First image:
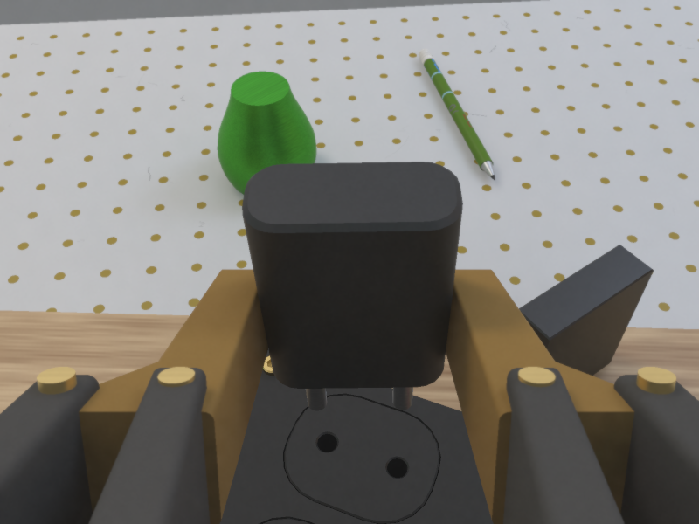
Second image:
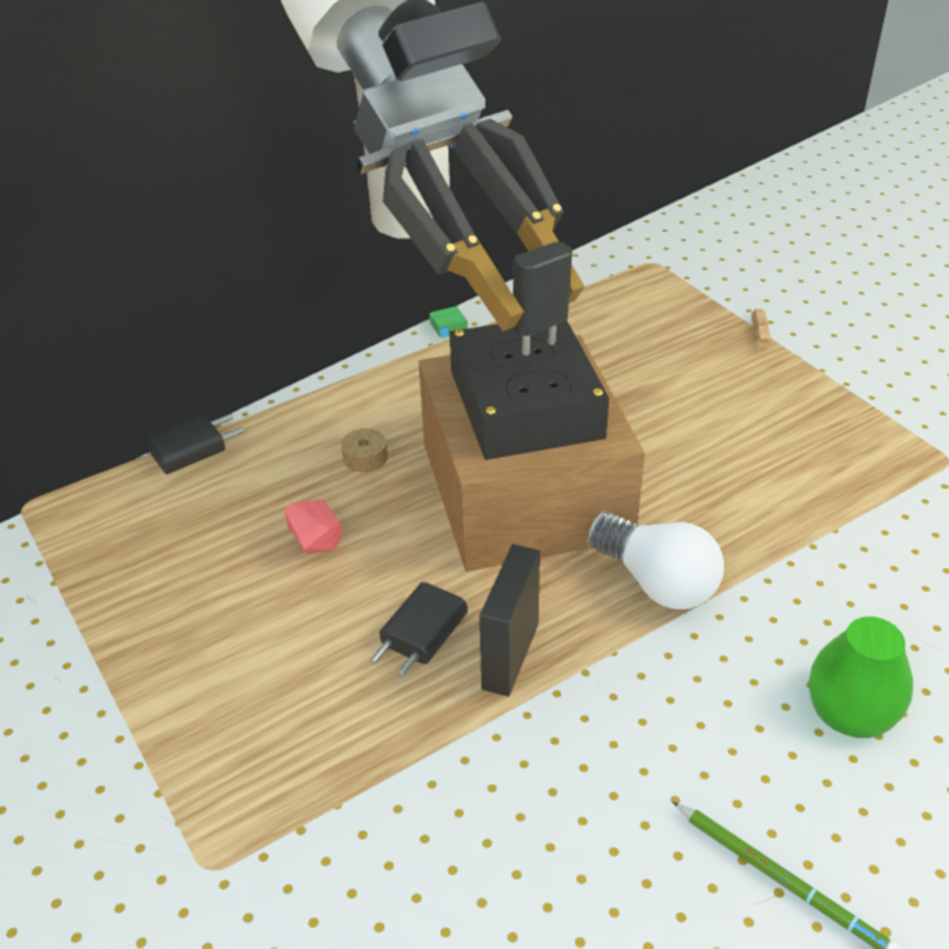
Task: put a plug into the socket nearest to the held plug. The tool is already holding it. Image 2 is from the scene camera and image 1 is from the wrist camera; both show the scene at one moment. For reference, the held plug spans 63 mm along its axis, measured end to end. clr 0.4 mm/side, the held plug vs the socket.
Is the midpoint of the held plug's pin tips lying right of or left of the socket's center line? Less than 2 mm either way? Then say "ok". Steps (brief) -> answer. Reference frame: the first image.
Leading end at (359, 403), socket at (361, 454)
Gap along the axis ≈ 27.6 mm
Pushed straight in, it lands at (359, 459)
Its miss has a component of 2.3 px left
Scale that way ≈ 3.96 px/mm
Offset = 2.3 / 3.96 = 0.6 mm
So: ok
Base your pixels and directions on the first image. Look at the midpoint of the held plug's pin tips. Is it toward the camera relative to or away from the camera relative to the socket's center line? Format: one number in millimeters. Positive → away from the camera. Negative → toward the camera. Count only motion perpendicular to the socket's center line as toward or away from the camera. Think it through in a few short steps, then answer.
The first image: leading end at (359, 403), socket at (361, 454)
The second image: leading end at (538, 348), socket at (538, 387)
Let g be the gap along the axis, d the offset away from the first image's camera, and s the offset to the right in the first image
s ≈ -0.6 mm
In the first image it looks 11.1 mm out along the axis: 0.45 g + 0.89 d = 11.1
In the second image it looks 22.8 mm out along the axis: 0.8 g - 0.48 d - 0.37 s = 22.8
Solving: g = 27.4 mm, d = -1.4 mm
So: -1.4
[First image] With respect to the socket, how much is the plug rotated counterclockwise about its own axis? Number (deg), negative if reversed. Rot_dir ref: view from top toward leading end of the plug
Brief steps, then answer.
Across its leading end, its midline runs from (308, 403) to (411, 402)
Matched to the socket, that would run from (312, 387) to (409, 419)
So it's rolled about 21° counterclockwise
So: 21
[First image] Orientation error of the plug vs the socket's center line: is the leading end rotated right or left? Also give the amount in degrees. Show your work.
Leading end at (359, 403)
50 mm back along its center line: (354, 249)
If it were straight, that would be at (360, 252)
The difference has a component of 6.8 px left
At about 5.82 px/mm, that's 6.8 / 5.82 = 1.2 mm
Its top leans asin(1.2 / 50) = 1° that way, so its leading end points right
So: Right, 1°
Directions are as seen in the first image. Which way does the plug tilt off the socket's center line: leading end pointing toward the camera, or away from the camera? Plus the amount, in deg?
Toward, 1°
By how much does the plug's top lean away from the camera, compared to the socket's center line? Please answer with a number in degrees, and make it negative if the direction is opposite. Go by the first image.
1
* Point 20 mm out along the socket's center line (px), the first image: (362, 414)
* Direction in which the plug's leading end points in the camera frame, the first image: [0.02, 0.67, 0.74]
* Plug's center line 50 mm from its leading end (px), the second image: (542, 275)
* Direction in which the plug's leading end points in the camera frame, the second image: [-0.01, 0.75, 0.67]
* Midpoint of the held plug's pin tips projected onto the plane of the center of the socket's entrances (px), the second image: (538, 385)
